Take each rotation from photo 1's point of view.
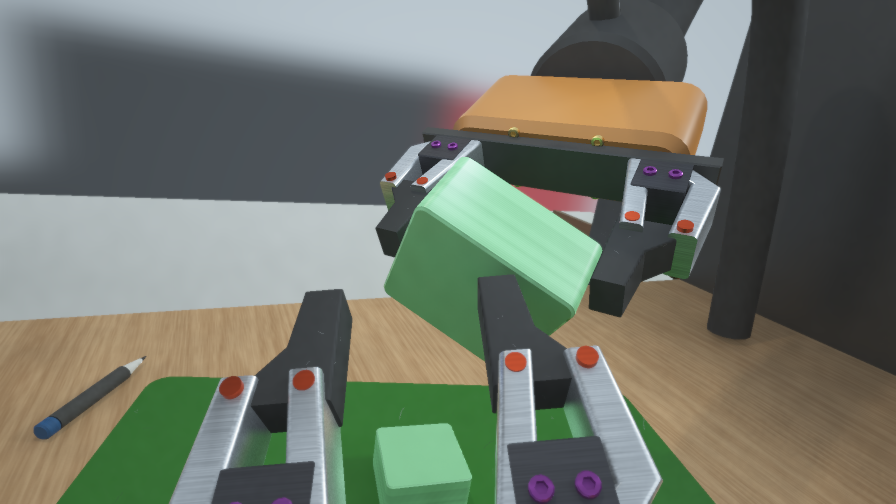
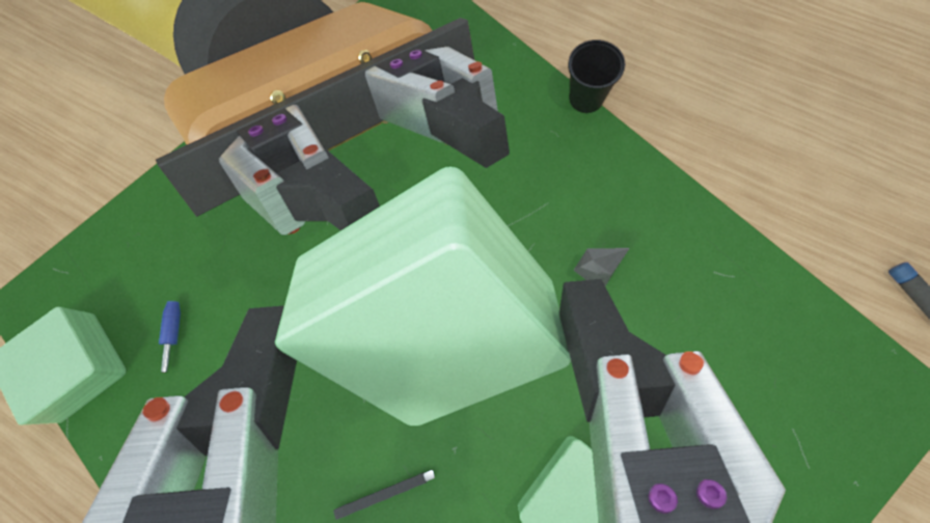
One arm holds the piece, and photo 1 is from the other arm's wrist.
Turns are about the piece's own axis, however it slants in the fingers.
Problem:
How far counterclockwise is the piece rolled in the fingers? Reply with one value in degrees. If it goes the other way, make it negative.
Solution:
-31
